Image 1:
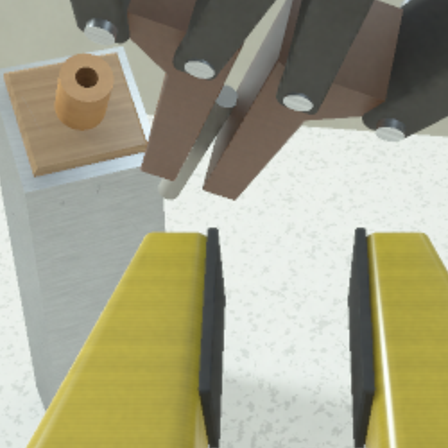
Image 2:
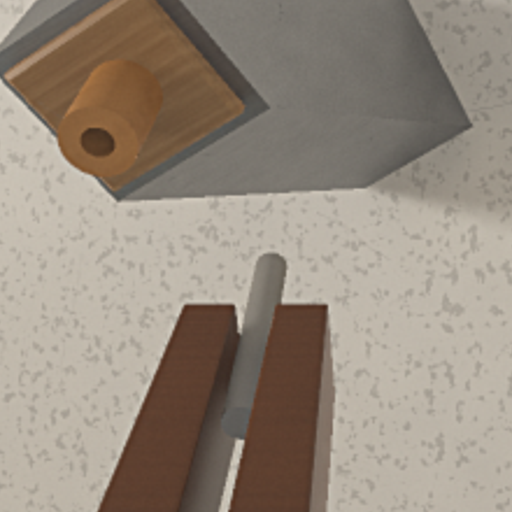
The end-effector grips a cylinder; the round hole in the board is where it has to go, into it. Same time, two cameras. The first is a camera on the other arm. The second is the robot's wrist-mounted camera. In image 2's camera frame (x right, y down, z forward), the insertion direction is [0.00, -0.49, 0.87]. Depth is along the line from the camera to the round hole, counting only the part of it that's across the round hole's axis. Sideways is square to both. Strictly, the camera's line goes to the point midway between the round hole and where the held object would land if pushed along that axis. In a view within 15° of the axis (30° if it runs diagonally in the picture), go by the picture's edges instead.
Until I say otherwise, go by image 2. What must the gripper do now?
Swing the cylinder's rear end 8° away from the camera, pivoting on its tip. Shift the cylinder 31.2 mm left and 9.3 mm toward the camera. Then guide it straight in.
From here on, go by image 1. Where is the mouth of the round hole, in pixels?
[86, 77]
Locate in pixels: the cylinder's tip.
[169, 189]
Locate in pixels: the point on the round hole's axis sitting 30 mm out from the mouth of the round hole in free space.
[101, 9]
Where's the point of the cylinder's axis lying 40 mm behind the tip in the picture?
[224, 98]
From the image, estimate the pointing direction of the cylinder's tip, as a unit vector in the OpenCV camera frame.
[-0.36, 0.40, 0.84]
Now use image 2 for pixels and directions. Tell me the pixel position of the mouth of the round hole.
[97, 142]
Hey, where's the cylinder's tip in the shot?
[271, 266]
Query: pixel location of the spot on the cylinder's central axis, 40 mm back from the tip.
[241, 419]
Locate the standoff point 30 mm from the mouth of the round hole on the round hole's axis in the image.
[33, 258]
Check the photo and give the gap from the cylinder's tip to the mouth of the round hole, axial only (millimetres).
2.4 mm
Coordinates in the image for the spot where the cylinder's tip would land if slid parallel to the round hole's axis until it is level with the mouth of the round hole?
[273, 257]
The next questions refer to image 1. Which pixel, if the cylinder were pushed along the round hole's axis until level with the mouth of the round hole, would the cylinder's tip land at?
[167, 193]
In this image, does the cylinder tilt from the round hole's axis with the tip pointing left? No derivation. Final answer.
yes
